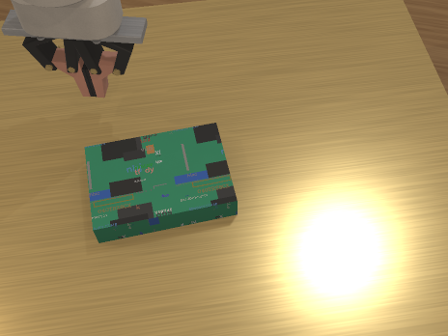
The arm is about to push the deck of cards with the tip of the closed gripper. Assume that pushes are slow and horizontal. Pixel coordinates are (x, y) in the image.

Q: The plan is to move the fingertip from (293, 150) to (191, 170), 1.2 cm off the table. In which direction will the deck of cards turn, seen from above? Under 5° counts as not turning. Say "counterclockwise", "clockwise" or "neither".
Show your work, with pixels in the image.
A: In the image, it goes mostly left.
The center of mass is at (160, 180).
The push's line passes through the center of mass.
Pushing left, through the center of mass, slides it with almost no turn.
Answer: neither
